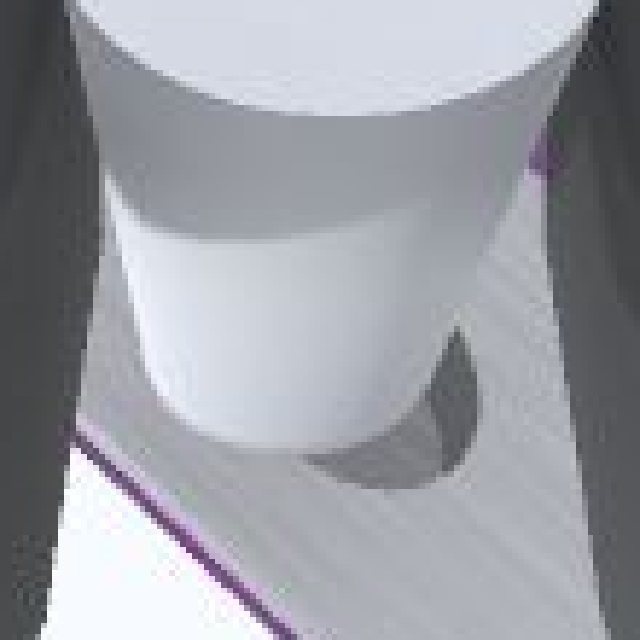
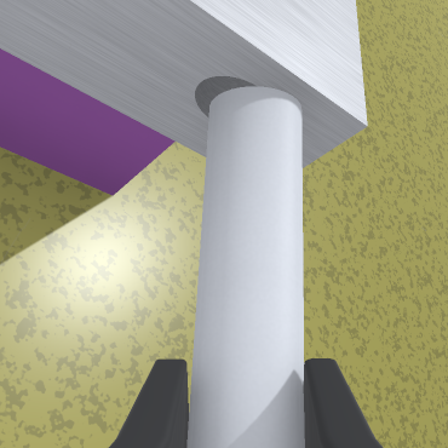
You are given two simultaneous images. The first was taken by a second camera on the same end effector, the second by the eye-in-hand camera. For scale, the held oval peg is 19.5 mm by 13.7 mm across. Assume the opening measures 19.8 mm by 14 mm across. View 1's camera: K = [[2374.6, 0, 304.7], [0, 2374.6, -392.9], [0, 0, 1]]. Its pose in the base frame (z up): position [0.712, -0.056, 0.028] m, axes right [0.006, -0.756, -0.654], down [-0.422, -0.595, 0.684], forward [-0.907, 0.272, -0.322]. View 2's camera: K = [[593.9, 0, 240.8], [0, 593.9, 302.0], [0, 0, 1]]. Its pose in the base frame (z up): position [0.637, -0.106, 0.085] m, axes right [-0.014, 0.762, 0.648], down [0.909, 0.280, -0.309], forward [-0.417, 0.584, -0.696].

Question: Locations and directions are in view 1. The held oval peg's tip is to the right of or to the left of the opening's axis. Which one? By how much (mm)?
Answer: 3.8 mm left
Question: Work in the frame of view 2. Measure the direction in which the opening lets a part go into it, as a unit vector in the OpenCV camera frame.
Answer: [0.01, -0.91, 0.42]
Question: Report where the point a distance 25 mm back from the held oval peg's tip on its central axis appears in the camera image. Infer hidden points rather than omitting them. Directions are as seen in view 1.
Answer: (298, 273)
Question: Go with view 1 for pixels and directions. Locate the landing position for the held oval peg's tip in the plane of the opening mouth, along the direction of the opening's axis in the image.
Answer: (290, 348)
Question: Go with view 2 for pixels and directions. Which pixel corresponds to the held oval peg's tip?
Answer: (255, 109)
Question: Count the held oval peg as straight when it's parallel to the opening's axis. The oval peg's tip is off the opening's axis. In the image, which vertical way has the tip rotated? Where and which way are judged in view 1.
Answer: Down
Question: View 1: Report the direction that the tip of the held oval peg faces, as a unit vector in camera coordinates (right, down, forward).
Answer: [-0.02, 0.45, 0.89]
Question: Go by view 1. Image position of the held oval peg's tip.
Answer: (290, 347)
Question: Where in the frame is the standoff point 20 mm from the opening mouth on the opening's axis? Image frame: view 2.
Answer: (235, 184)
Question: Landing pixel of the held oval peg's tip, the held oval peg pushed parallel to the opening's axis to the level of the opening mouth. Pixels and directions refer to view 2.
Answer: (255, 108)
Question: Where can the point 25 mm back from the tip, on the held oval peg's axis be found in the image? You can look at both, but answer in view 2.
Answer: (252, 212)
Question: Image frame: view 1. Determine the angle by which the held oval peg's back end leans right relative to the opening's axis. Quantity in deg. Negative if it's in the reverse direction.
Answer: 1
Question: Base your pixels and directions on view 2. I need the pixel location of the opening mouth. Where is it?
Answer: (237, 106)
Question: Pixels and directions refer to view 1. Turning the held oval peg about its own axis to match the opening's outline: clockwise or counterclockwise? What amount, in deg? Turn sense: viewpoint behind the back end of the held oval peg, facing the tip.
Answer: 41° clockwise
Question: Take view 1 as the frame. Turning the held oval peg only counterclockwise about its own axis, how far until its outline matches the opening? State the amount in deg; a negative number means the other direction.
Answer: -41
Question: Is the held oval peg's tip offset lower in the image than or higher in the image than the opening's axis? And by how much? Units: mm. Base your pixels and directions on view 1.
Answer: 0.6 mm higher
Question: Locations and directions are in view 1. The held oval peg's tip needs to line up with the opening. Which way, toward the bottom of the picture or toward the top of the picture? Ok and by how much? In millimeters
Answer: 0.6 mm down
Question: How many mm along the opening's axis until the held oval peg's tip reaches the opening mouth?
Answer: 0.4 mm
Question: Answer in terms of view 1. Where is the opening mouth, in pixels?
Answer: (347, 357)
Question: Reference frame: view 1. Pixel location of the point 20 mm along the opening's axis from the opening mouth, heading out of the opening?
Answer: (355, 311)
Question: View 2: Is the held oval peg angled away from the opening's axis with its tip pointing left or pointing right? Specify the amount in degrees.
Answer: 1° right
